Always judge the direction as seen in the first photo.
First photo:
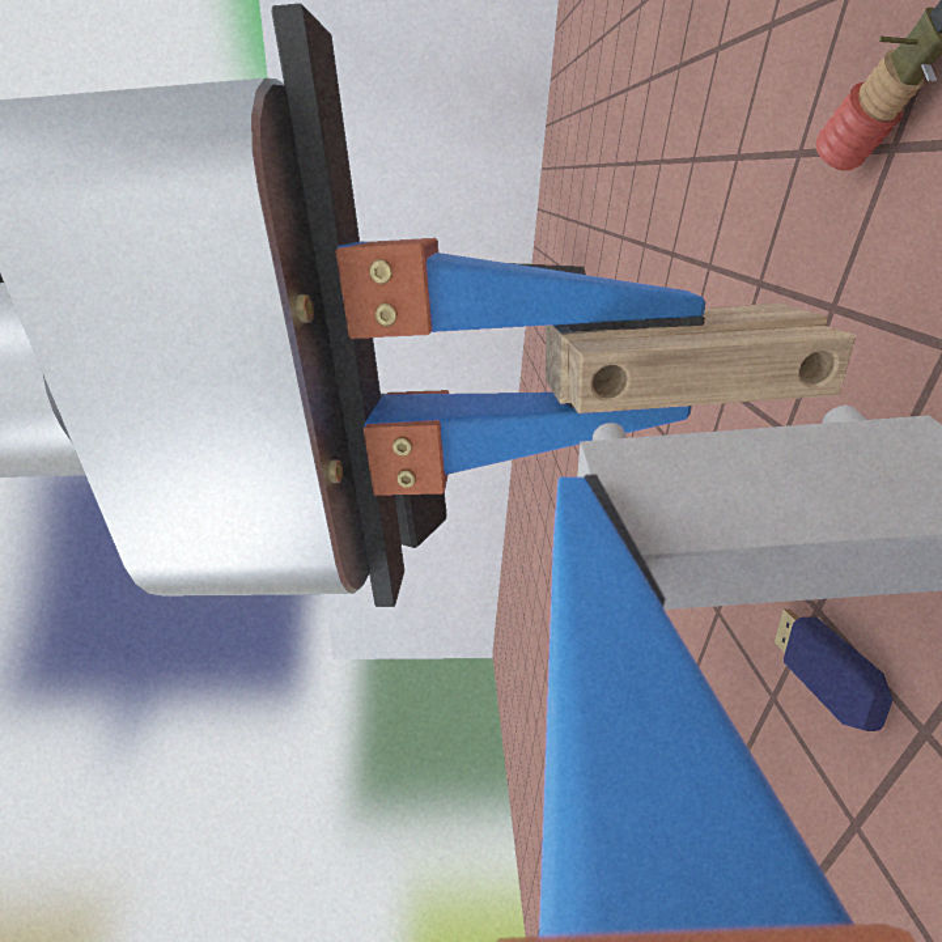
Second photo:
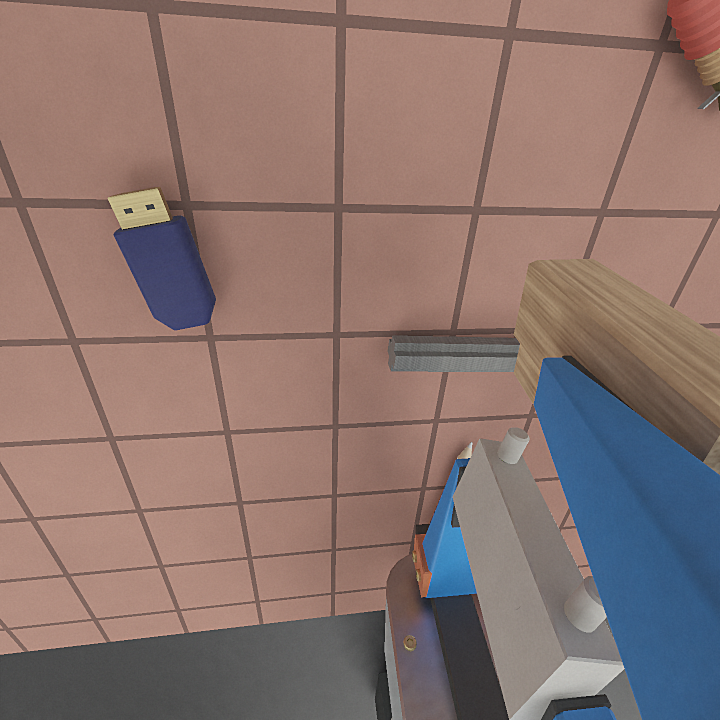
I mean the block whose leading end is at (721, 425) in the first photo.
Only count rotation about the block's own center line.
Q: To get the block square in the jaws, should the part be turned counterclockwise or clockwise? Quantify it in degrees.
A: clockwise, 4°
